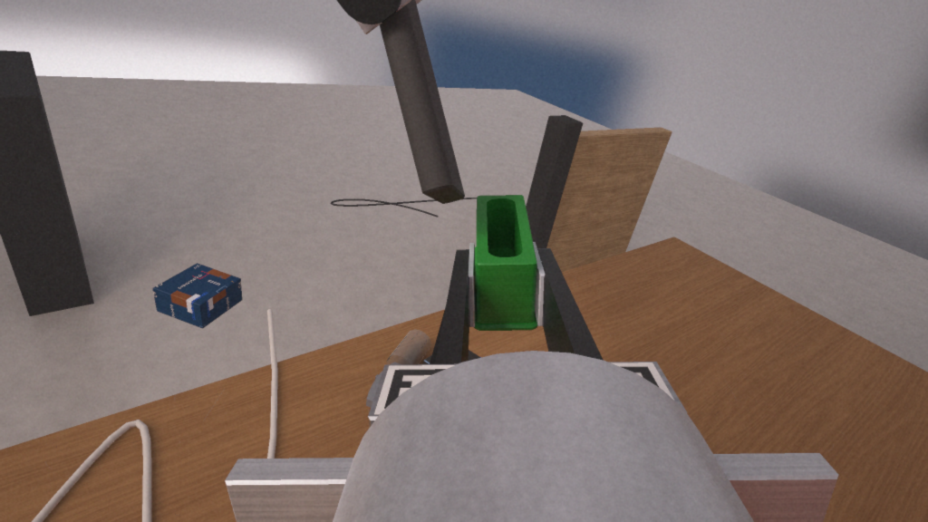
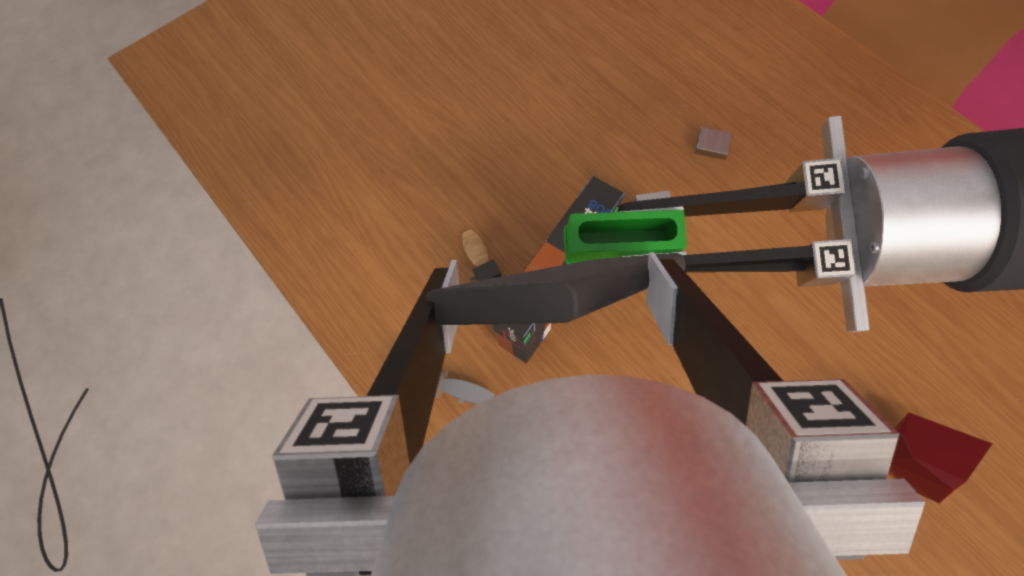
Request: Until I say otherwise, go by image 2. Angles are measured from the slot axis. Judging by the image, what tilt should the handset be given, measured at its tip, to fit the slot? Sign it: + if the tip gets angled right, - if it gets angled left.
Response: -27.3°
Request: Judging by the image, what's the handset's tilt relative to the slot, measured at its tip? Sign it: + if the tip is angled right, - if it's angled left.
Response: 27.3°
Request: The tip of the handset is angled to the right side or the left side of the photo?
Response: It is angled to the right side.
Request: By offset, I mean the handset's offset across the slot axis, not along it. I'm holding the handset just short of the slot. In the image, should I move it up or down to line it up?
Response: up
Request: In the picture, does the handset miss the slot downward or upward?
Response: It misses downward in the picture.
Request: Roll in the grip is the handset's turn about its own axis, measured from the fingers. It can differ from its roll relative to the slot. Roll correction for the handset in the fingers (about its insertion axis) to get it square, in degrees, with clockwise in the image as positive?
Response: 3.8°
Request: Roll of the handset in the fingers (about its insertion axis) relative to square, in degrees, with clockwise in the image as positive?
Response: -3.8°
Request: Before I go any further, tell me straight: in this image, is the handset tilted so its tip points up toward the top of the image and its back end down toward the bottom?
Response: Yes
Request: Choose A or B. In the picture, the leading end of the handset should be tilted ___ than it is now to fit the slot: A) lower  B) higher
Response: A
